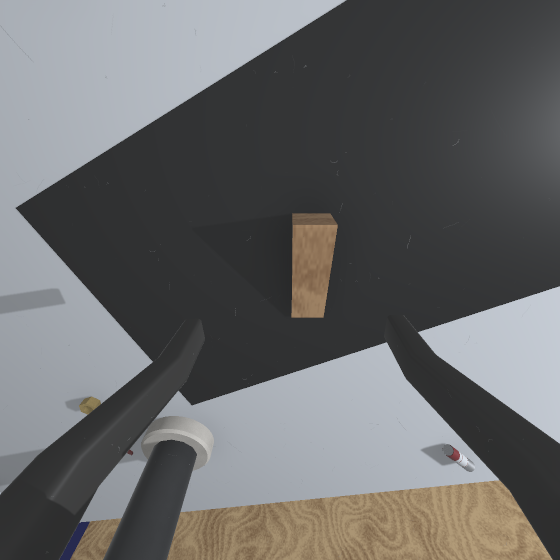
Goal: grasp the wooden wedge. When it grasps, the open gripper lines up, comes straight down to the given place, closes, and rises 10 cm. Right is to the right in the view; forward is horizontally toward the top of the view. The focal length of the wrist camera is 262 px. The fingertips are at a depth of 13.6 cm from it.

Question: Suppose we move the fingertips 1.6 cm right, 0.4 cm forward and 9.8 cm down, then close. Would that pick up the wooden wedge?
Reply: Yes

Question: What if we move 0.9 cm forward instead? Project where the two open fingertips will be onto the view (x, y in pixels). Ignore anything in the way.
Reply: [201, 316] and [388, 312]
